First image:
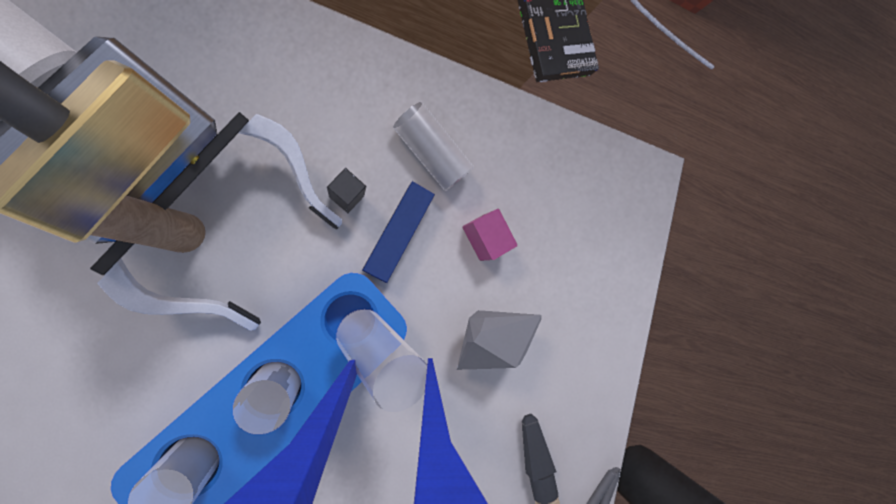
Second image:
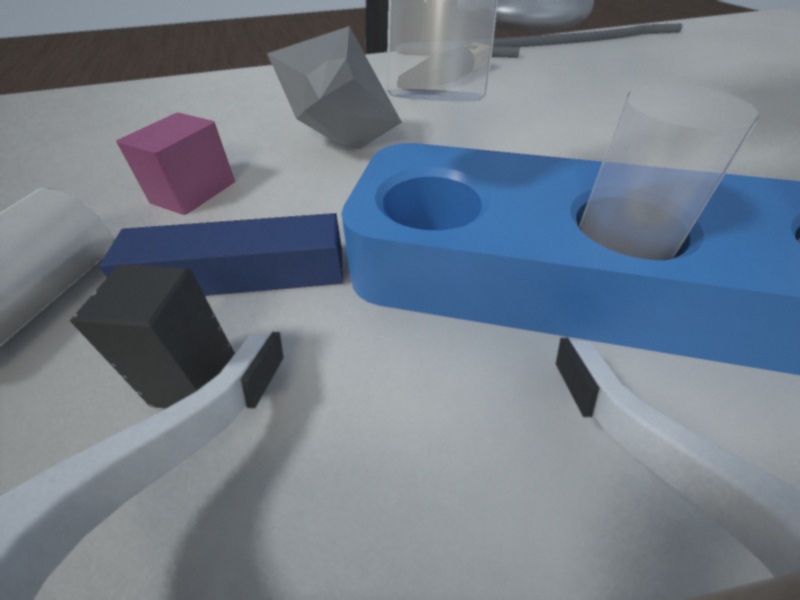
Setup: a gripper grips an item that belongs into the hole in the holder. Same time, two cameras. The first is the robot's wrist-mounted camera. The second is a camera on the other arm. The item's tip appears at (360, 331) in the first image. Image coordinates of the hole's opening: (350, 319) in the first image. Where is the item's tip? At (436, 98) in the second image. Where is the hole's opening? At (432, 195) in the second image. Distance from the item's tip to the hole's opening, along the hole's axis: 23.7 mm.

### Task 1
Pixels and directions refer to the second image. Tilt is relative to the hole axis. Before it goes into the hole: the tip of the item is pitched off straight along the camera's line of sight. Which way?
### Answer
Toward the lens

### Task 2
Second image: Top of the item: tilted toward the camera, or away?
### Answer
Away

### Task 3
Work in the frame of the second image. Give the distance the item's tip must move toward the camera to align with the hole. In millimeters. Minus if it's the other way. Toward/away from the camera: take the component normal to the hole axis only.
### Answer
6.0

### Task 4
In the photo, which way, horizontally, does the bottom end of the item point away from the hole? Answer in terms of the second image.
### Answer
Left

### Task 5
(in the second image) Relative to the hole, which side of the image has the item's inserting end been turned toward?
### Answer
Left

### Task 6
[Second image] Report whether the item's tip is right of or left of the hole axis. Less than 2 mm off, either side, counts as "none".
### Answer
none
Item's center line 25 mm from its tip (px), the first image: (377, 353)
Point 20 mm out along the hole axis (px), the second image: (435, 123)
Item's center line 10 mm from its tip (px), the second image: (439, 51)
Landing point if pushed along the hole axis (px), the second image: (432, 184)
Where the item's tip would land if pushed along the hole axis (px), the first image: (358, 325)

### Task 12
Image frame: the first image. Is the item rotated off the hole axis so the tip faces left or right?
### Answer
Left

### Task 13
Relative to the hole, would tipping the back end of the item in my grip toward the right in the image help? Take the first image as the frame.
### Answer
No

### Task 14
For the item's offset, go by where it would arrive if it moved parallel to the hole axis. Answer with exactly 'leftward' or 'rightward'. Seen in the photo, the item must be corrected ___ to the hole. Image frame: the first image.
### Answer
leftward

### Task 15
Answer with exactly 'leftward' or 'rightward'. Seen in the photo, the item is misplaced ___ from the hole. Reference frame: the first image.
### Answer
rightward
